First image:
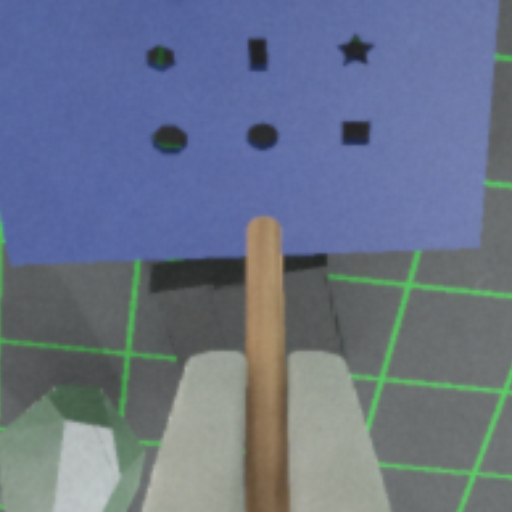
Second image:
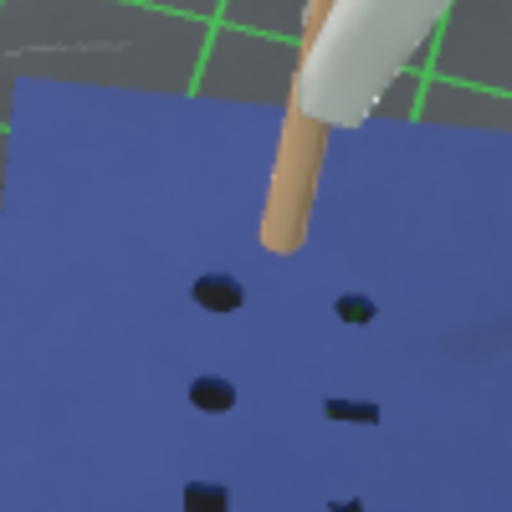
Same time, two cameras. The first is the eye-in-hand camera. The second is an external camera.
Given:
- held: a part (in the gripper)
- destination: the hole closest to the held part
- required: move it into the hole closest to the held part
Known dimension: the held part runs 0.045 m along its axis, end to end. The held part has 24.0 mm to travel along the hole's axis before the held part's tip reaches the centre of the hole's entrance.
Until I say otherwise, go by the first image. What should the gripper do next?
Shift the part 3.1 mm further from the camera. Then guide it straight in.
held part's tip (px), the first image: (263, 229)
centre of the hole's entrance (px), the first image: (262, 136)
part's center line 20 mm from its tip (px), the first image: (265, 354)
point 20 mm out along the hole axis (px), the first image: (262, 228)
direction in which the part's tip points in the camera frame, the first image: [-0.01, -0.50, 0.86]
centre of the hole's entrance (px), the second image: (212, 394)
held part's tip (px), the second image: (281, 236)
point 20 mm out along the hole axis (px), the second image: (241, 259)
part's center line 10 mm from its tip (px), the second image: (298, 164)
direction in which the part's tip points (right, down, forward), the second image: [0.00, 0.64, 0.77]
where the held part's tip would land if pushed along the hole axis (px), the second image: (244, 400)
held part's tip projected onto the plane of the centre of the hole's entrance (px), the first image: (263, 118)
